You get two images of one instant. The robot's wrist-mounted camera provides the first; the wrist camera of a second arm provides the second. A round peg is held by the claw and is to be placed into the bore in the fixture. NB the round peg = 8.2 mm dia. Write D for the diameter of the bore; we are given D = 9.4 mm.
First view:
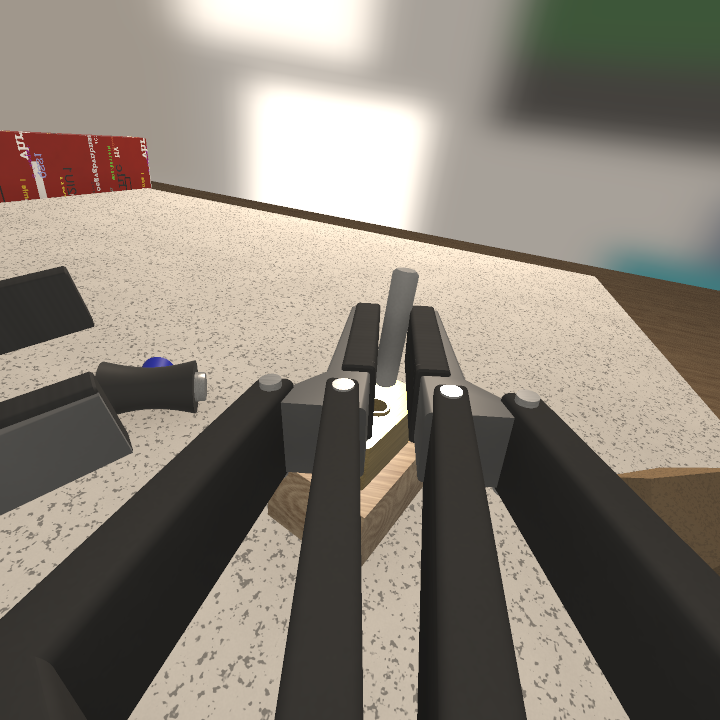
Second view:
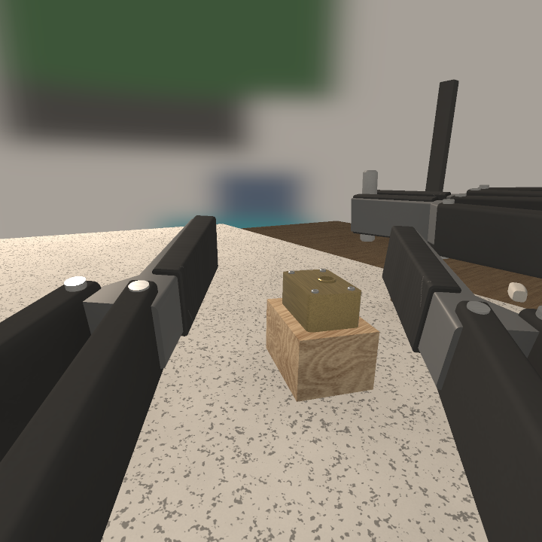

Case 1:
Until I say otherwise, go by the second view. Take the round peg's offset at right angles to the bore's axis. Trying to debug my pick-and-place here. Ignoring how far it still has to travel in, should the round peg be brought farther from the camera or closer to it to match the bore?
Farther
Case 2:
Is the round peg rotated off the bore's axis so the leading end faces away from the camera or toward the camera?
toward
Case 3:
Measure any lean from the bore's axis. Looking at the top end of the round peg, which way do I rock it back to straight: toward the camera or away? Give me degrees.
Toward the camera, 2.3°
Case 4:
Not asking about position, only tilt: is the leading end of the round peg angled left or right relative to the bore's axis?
right
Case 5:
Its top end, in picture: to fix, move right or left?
right
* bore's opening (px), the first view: (376, 405)
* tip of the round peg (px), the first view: (383, 383)
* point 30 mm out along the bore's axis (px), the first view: (388, 345)
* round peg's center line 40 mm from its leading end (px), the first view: (406, 270)
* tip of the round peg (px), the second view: (367, 240)
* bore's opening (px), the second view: (326, 278)
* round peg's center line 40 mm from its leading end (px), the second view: (370, 170)
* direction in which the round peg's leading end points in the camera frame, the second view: [0.01, 0.98, 0.22]
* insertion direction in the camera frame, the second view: [-0.02, 0.96, 0.27]
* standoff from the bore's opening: 0.0291 m
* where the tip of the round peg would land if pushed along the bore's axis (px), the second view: (362, 288)
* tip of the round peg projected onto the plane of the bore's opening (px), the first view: (371, 445)
